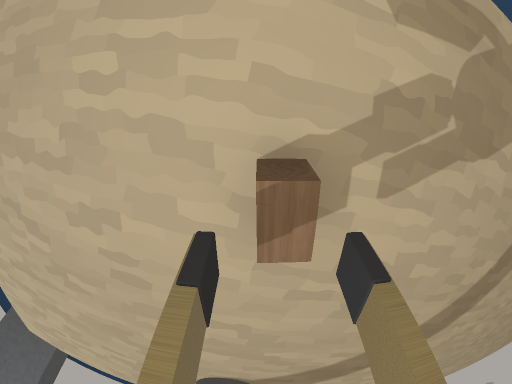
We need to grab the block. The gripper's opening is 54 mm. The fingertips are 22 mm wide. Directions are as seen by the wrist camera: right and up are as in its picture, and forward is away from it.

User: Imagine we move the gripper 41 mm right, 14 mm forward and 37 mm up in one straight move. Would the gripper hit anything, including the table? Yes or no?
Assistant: Yes

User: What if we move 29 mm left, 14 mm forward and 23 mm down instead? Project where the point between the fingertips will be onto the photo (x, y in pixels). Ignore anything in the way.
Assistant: (219, 291)

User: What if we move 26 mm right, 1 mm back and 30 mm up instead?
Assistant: (341, 186)

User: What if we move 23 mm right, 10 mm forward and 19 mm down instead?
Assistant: (323, 285)
